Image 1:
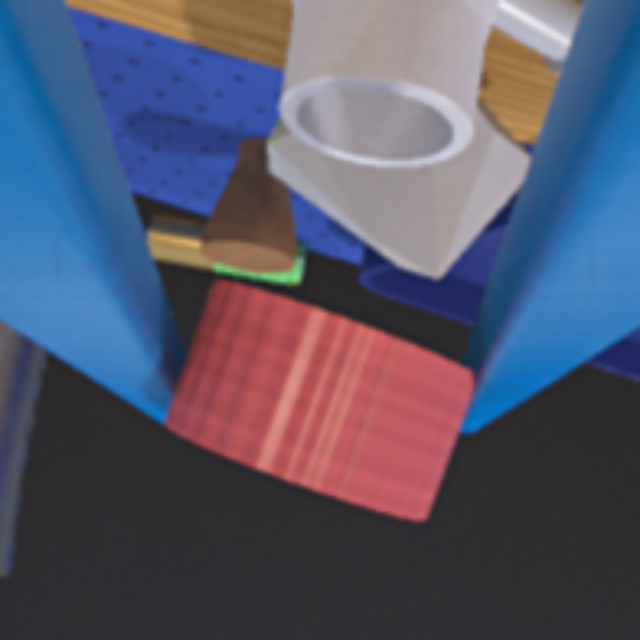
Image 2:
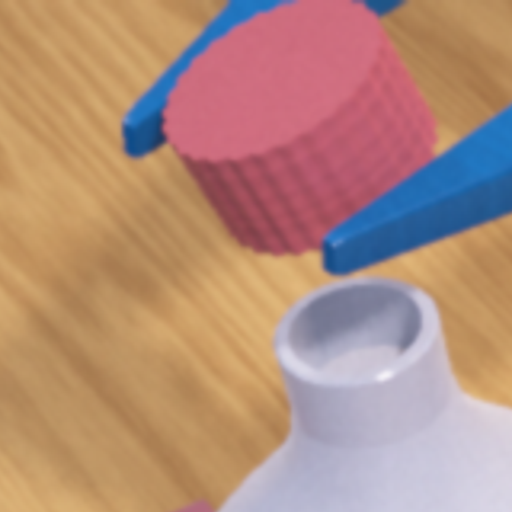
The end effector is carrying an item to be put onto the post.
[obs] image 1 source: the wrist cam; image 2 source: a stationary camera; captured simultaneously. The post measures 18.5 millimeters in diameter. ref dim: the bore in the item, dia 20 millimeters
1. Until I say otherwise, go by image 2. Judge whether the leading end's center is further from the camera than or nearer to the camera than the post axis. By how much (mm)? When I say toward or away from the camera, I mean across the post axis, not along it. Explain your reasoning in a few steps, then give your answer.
Image 2: leading end at (331,173), post at (355,328)
Image 1: leading end at (346,330), post at (374,127)
Let g be the gap along the axis, d the offset away from image 2's camera, and s the offset to the right in image 2
s ≈ 1.6 mm
In image 2 it looks 16.5 mm out along the axis: 0.78 g + 0.63 d = 16.5
In image 1 it looks 17.7 mm out along the axis: 0.91 g - 0.25 d - 0.33 s = 17.7
Solving: g = 20.3 mm, d = 1.0 mm
=> Further, 1.0 mm

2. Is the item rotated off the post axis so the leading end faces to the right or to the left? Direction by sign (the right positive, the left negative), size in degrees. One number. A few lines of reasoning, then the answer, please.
Leading end at (331,173)
10 mm back along its center line: (287,103)
If it were straight, that would be at (311,97)
The difference has a component of 25.5 px to the left
At about 9.62 px/mm, that's 25.5 / 9.62 = 2.7 mm
Its rear end leans asin(2.7 / 10) = 16° that way, so its leading end points to the right
=> 16
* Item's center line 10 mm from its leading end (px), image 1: (308,434)
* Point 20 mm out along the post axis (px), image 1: (345,331)
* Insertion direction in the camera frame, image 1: [0.14, -0.98, 0.13]
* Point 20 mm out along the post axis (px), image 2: (318,185)
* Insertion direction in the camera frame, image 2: [0.07, 0.66, 0.75]
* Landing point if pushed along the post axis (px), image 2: (367,319)
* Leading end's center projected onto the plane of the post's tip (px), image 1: (377,118)
